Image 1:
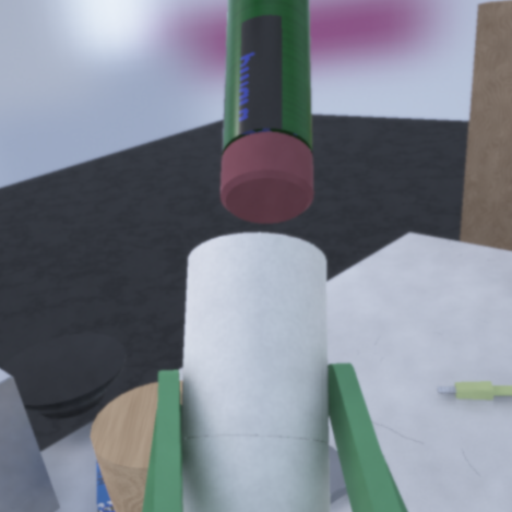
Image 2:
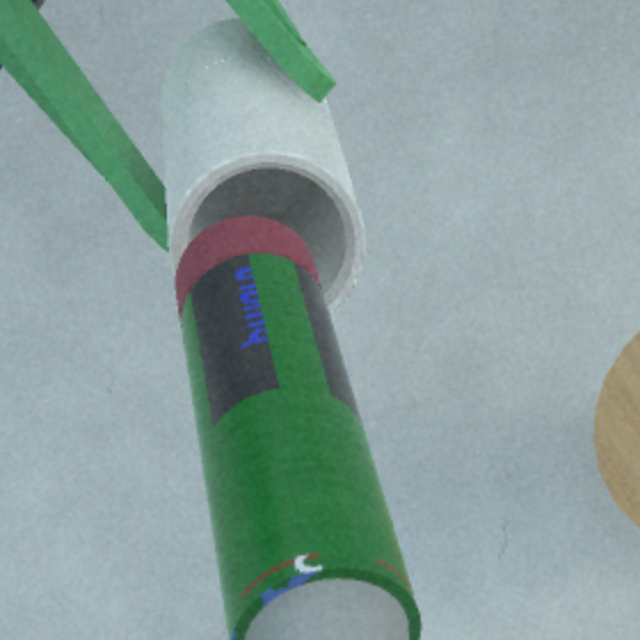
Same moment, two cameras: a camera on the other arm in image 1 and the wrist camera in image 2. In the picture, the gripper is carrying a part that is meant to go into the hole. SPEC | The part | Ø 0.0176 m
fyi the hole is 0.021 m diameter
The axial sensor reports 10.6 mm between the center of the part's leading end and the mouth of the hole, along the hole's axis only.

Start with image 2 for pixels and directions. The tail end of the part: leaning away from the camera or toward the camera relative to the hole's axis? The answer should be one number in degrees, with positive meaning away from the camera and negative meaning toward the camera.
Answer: 3

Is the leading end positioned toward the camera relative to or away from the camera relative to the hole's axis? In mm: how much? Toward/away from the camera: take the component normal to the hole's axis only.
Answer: toward, 2.0 mm

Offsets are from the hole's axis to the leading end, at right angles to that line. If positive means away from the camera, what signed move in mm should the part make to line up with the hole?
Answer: +2.0 mm

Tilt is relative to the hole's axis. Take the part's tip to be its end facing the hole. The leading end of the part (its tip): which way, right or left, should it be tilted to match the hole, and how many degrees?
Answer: Right, 2°

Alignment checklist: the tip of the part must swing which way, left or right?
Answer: right
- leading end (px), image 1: (266, 202)
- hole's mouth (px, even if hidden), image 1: (256, 261)
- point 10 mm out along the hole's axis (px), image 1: (257, 213)
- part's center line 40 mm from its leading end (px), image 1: (268, 37)
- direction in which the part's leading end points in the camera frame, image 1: [-0.03, 0.94, -0.33]
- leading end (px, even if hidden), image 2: (245, 278)
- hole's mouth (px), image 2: (268, 250)
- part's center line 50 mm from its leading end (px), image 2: (304, 542)
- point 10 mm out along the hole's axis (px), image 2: (274, 287)
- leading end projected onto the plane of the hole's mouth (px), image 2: (239, 240)
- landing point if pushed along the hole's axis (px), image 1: (266, 254)
